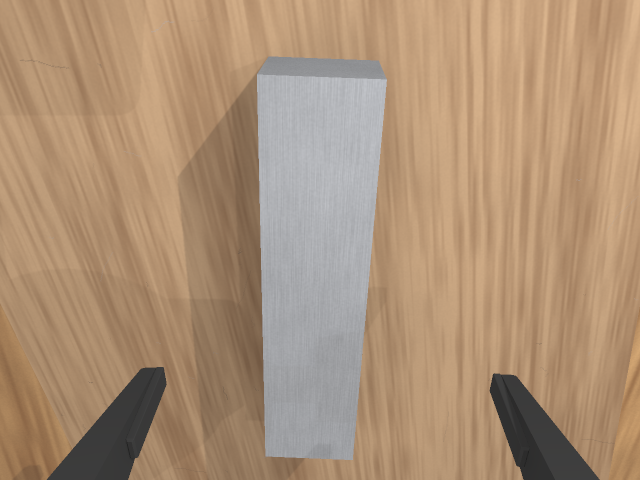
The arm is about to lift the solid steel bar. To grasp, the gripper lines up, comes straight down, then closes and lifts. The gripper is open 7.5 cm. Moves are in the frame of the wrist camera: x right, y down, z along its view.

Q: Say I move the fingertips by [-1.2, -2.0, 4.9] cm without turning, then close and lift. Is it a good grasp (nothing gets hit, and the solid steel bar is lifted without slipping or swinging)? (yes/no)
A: yes

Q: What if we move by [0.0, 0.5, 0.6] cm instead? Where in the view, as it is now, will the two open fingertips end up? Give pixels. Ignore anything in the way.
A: [172, 391] and [483, 397]
